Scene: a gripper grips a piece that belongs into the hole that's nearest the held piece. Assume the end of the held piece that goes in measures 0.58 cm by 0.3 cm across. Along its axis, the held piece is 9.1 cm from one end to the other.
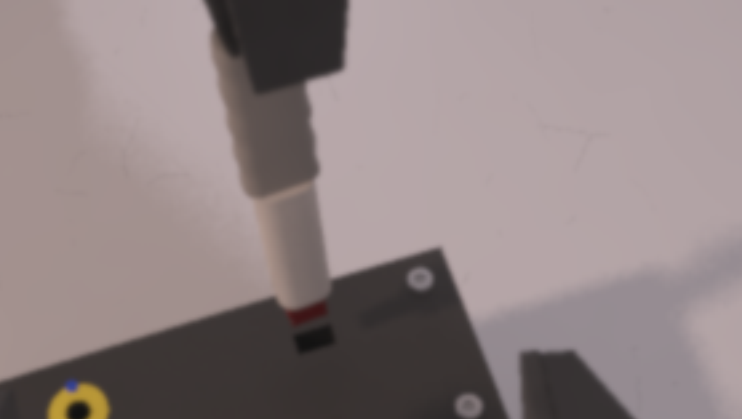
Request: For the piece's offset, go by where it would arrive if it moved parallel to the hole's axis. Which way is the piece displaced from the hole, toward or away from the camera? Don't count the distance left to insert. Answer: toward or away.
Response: toward
